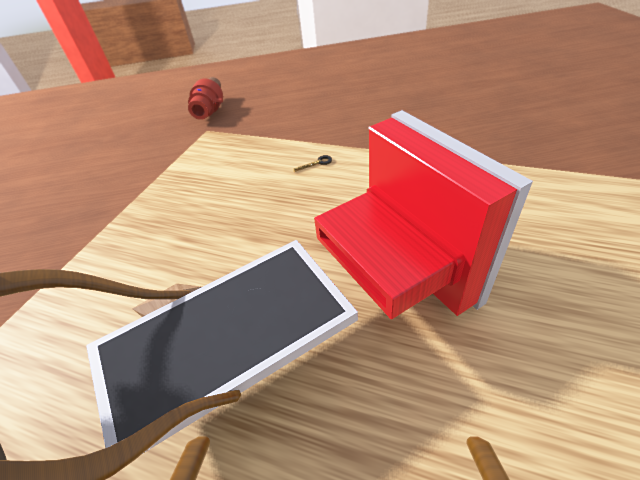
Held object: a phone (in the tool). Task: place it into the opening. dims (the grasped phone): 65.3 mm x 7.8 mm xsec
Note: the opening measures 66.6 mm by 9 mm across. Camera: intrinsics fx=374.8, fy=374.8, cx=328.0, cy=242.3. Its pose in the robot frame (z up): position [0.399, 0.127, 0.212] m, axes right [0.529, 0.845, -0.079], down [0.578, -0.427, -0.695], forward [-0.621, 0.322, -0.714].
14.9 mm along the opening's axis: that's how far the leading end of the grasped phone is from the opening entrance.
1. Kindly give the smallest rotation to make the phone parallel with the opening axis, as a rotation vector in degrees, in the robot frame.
[-1, 0, 0]

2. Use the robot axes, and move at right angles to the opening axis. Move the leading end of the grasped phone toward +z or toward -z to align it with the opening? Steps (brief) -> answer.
Move toward the bottom of the picture ≈ 0.8 mm, along [0.81, 0.01, -0.59]
Move further from the camera ≈ -4.8 mm, along [-0.59, -0.01, -0.81]
z: 0.8 × -0.59 + -4.8 × -0.81 = 3.4 mm
So: +z

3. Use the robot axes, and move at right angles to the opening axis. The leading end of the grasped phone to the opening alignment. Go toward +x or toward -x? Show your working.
Move toward the bottom of the picture ≈ 0.8 mm, along [0.81, 0.01, -0.59]
Move further from the camera ≈ -4.8 mm, along [-0.59, -0.01, -0.81]
x: 0.8 × 0.81 + -4.8 × -0.59 = 3.5 mm
So: +x

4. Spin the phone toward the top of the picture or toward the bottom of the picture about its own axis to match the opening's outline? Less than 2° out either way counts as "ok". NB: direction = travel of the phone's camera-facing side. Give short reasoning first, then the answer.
Across its tip, its midline runs from (297, 243) to (358, 315)
Matched to the opening, that would run from (297, 243) to (358, 315)
So it's rolled about 0°
So: ok

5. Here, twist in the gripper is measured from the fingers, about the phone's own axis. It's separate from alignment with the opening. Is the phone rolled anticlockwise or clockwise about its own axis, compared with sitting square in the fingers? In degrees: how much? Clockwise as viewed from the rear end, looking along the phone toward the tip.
0°

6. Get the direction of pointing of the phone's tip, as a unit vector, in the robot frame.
[-0.01, 1.00, 0.01]

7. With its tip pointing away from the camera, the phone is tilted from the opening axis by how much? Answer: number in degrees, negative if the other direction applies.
0
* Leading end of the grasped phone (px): (325, 276)
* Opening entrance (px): (349, 264)
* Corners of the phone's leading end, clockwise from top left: (296, 239), (358, 311), (358, 319), (298, 248)
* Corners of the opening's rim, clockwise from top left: (318, 227), (386, 298), (385, 308), (320, 237)
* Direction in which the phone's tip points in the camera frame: [0.84, -0.44, 0.32]
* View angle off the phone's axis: 74°
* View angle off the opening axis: 70°
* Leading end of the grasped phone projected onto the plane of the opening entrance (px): (346, 264)
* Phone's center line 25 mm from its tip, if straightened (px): (287, 297)
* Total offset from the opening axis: 4.8 mm
